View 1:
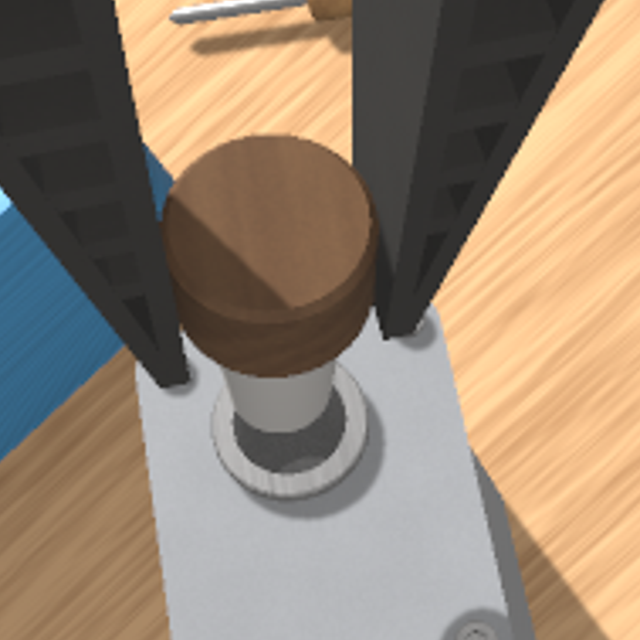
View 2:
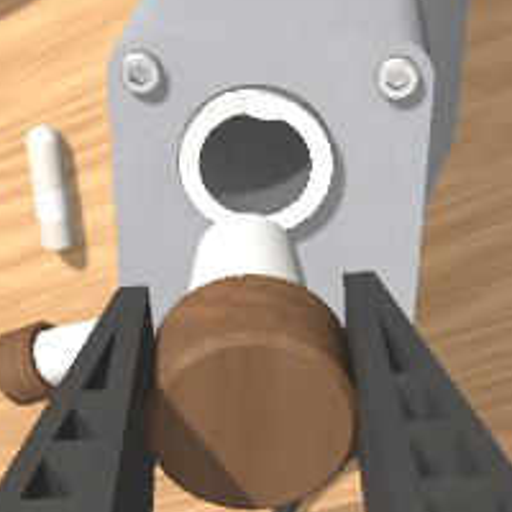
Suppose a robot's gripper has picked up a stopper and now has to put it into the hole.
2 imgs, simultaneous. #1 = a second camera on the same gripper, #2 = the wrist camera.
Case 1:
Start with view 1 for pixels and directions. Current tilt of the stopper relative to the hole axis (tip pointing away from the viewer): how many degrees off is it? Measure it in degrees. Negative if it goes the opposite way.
-1
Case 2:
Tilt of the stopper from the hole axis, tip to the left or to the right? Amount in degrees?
Left, 5°
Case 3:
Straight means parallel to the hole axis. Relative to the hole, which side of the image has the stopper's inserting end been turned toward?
Left
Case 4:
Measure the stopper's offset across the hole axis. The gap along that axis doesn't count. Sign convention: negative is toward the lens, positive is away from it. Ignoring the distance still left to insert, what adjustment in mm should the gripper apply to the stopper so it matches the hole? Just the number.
4
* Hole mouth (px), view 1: [289, 420]
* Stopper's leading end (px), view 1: [279, 385]
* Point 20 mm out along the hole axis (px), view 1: [274, 367]
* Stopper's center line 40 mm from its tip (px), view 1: [269, 229]
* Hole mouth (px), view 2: [254, 165]
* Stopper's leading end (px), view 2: [246, 258]
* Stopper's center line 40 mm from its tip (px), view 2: [252, 420]
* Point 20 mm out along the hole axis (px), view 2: [245, 224]
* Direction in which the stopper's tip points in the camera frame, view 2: [0.02, -0.49, 0.87]
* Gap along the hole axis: 23 mm
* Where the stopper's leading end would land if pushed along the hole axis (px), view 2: [256, 189]
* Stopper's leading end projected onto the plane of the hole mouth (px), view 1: [295, 444]
